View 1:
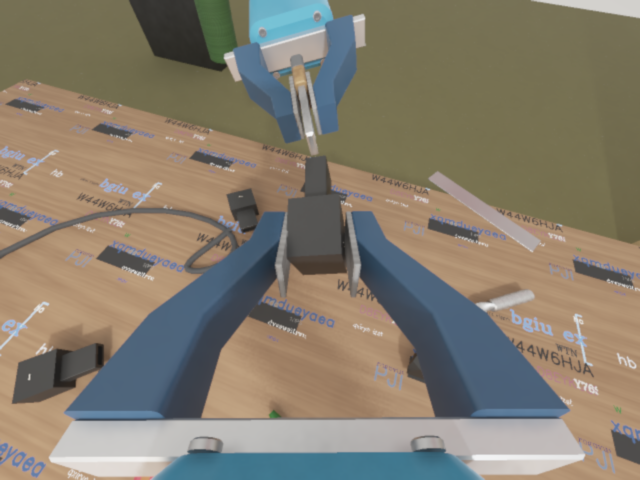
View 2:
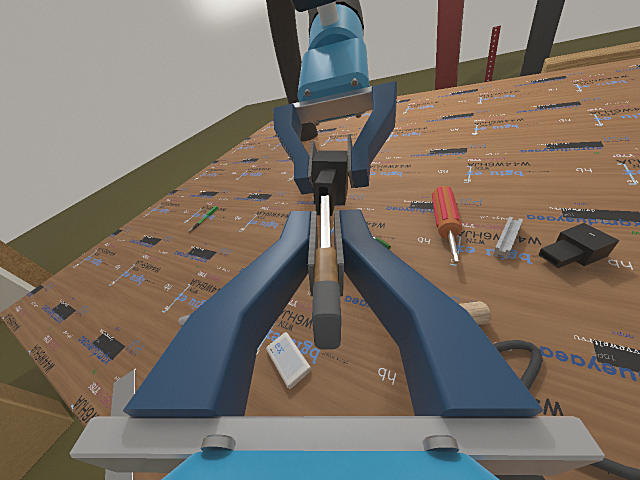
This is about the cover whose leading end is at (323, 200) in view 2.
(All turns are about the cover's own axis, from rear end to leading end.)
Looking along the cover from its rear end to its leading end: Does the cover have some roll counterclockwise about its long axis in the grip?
yes

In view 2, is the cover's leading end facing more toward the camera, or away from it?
toward

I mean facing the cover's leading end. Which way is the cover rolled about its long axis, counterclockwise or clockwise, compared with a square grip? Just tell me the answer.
clockwise
